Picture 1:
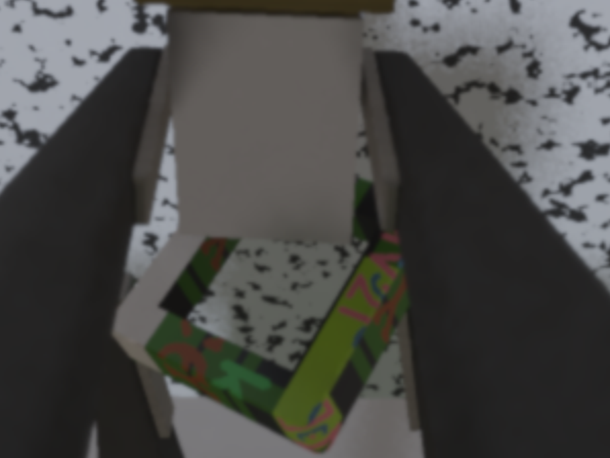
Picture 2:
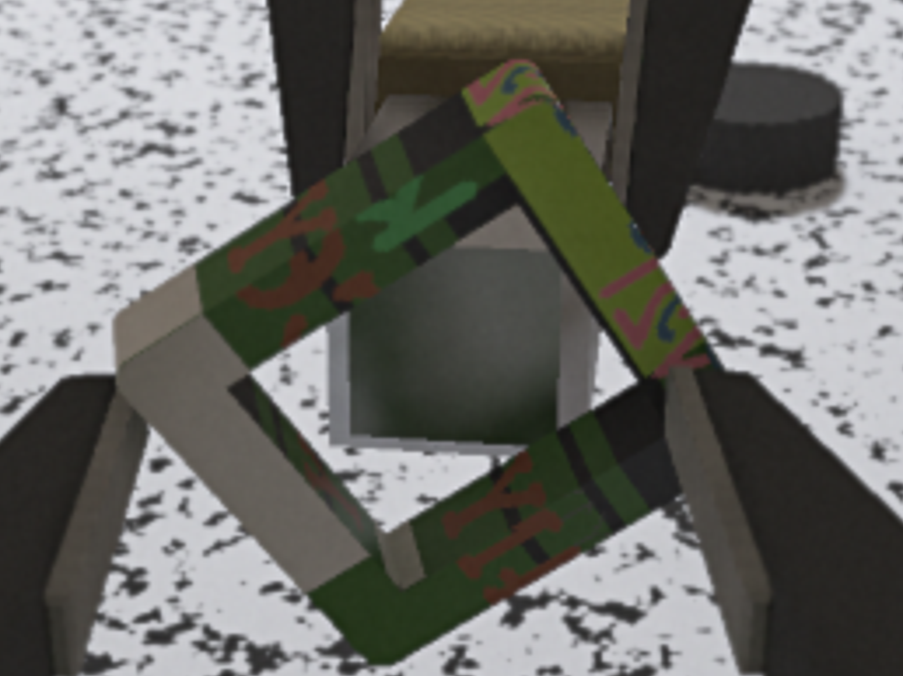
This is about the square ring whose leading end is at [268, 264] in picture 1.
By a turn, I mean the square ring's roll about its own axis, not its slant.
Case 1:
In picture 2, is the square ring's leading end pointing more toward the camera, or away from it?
away

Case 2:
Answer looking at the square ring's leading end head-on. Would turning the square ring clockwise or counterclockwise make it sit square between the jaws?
counterclockwise
